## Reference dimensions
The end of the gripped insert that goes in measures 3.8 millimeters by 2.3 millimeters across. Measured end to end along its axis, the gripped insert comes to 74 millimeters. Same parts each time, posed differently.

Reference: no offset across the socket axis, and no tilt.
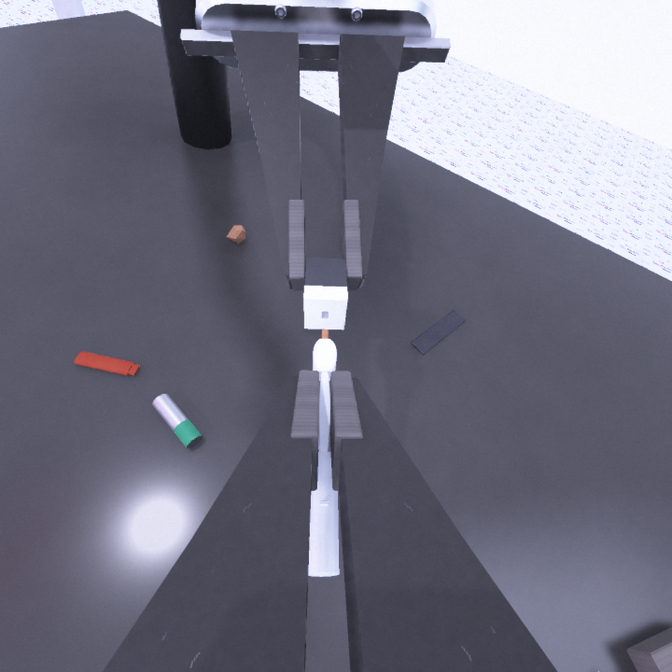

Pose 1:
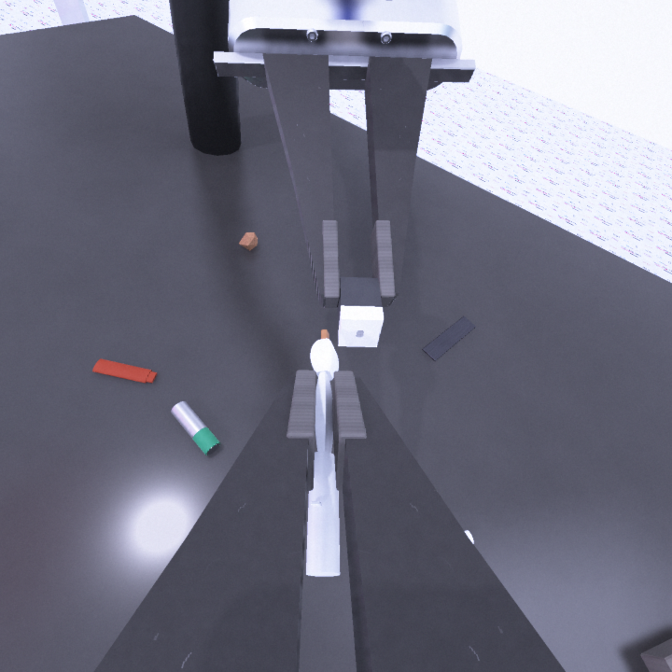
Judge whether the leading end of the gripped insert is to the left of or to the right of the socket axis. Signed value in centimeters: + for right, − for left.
-1.33

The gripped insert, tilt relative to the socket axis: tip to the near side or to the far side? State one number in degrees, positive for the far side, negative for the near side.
0.0

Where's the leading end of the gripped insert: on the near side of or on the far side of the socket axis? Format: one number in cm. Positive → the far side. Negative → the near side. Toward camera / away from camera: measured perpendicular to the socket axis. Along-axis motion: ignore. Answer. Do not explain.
-0.81

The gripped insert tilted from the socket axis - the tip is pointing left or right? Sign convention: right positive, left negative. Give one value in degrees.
0.0
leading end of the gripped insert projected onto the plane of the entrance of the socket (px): (325, 321)
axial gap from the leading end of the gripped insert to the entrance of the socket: 0.54 cm

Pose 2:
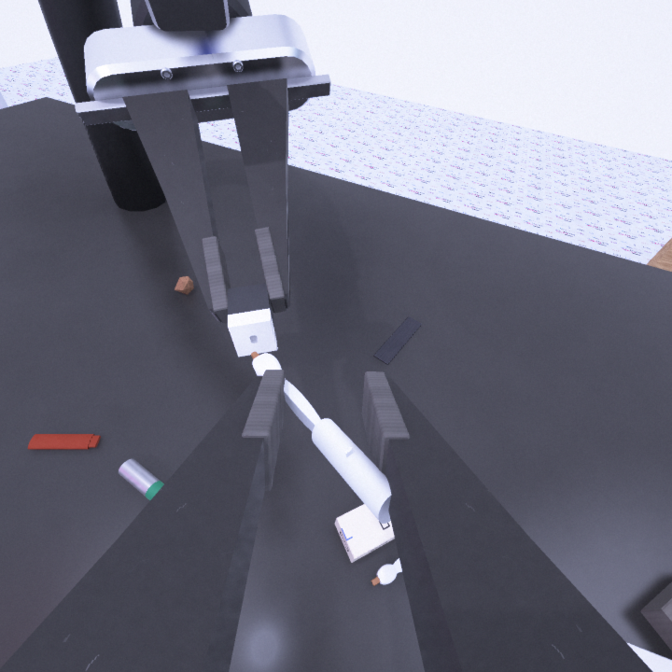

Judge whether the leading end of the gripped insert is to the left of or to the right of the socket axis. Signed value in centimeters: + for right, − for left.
-0.02

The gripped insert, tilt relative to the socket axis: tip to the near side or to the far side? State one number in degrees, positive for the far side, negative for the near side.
15.5

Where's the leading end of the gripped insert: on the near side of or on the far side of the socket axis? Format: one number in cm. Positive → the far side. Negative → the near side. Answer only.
-0.10

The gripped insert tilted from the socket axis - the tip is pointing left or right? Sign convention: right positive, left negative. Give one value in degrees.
-22.0
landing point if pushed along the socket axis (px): (253, 337)
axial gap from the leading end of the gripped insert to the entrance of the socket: 0.95 cm

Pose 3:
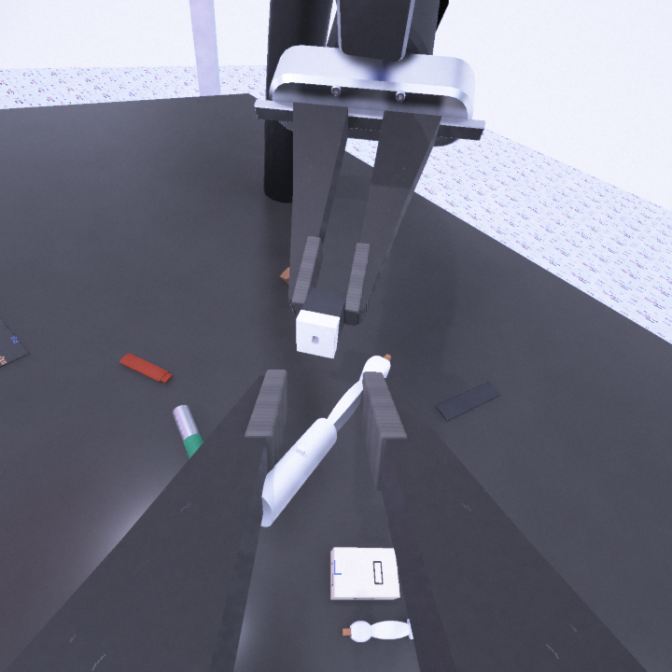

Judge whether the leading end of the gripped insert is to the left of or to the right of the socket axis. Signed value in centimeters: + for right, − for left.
2.92

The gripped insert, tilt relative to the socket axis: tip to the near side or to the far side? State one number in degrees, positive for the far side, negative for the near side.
10.1

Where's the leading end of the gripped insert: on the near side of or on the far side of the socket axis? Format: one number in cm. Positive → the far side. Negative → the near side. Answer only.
-0.53

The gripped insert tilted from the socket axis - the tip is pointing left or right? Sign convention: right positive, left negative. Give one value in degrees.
19.4
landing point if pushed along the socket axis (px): (389, 350)
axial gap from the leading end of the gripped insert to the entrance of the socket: 0.46 cm

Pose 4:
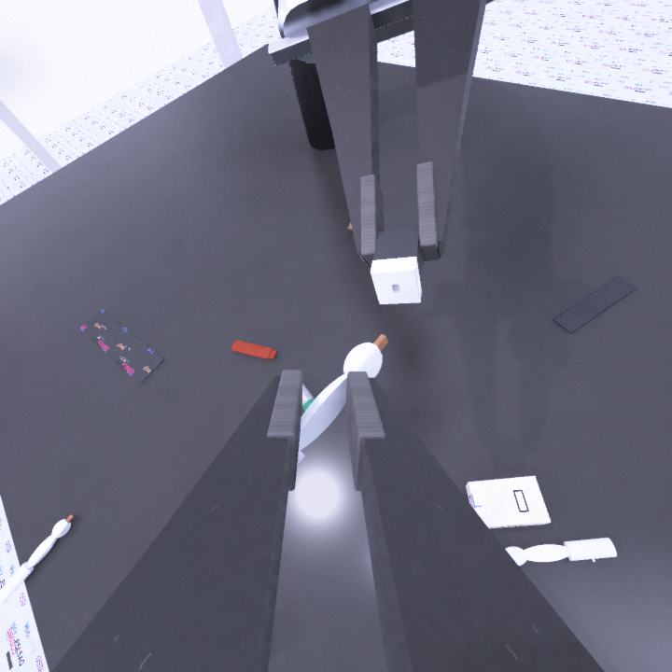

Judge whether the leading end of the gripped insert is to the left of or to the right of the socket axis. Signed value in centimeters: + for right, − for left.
-0.13

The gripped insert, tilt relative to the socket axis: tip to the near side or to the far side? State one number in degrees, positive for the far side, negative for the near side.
-8.5

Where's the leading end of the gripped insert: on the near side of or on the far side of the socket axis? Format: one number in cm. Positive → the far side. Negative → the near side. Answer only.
0.29

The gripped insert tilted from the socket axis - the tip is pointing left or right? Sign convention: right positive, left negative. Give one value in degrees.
28.4
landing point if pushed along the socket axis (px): (391, 293)
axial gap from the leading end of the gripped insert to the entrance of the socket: 2.13 cm

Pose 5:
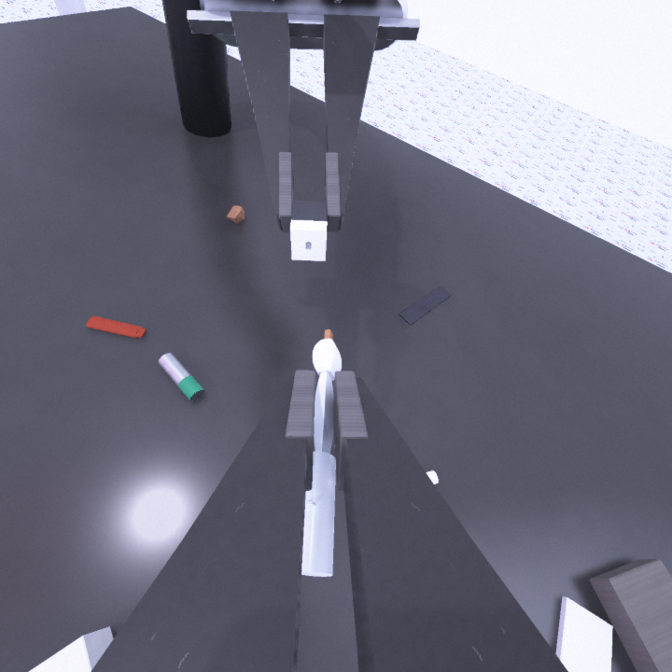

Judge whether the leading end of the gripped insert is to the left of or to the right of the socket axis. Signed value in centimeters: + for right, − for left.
0.93

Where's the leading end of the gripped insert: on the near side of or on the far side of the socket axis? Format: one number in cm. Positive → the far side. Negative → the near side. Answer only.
0.01

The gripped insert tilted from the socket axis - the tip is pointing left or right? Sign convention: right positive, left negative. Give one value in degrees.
2.5
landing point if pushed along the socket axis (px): (328, 246)
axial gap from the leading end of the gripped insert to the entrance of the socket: 5.12 cm

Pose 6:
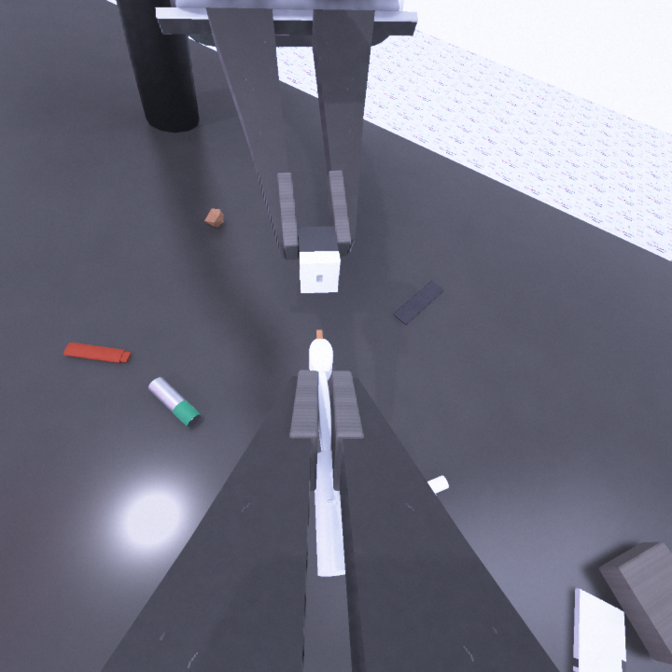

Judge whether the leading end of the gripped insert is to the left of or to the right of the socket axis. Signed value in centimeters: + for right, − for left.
-0.24

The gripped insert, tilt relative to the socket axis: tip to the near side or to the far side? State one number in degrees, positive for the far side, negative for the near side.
3.0

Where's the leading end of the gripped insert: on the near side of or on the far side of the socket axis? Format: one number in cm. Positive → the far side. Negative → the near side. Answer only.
-0.04

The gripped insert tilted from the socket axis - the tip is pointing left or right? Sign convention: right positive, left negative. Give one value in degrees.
1.3
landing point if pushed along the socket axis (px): (314, 278)
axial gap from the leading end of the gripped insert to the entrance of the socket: 2.85 cm
